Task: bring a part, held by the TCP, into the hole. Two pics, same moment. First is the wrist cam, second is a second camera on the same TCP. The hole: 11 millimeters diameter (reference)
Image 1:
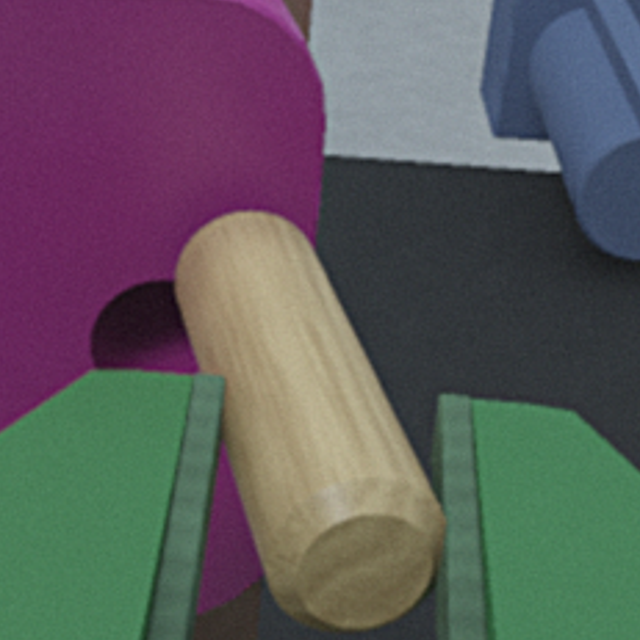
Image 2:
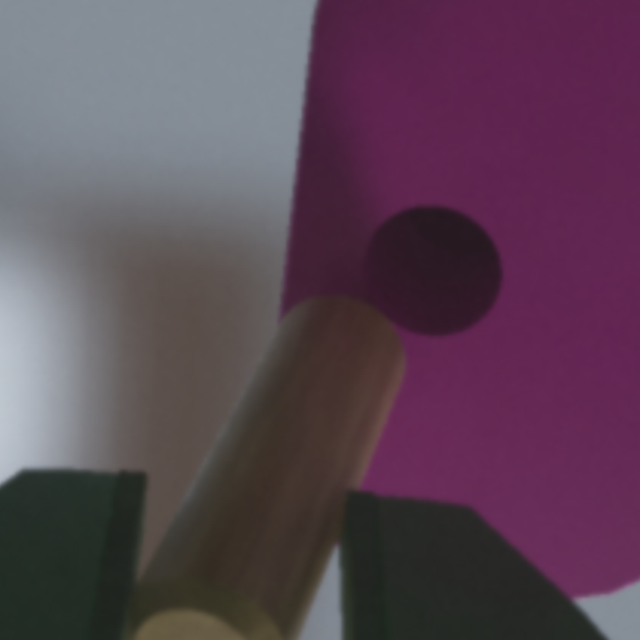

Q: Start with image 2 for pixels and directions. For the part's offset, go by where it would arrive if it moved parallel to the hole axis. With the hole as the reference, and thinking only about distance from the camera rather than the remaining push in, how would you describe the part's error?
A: Further from the camera than the target

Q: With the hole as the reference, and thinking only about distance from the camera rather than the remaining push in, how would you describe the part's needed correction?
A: Closer to the camera

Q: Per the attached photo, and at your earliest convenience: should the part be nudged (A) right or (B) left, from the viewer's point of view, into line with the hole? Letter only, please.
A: A

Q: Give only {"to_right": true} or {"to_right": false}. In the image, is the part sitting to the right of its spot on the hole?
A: {"to_right": false}

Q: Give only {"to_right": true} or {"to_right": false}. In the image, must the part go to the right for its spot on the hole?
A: {"to_right": true}

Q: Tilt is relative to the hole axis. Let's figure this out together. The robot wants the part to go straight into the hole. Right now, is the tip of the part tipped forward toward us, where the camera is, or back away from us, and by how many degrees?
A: Forward toward us, 2 degrees.
